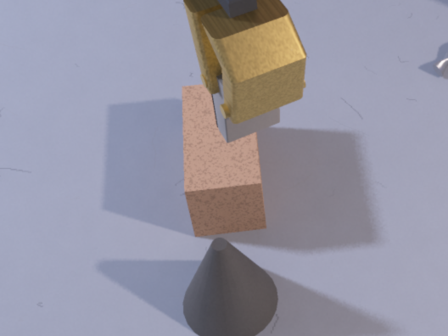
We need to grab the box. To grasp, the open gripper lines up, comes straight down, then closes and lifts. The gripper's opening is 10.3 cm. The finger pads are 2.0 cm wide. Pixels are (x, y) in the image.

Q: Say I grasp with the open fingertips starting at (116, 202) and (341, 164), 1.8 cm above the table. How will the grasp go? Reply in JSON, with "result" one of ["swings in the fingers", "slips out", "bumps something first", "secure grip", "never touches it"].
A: {"result": "secure grip"}
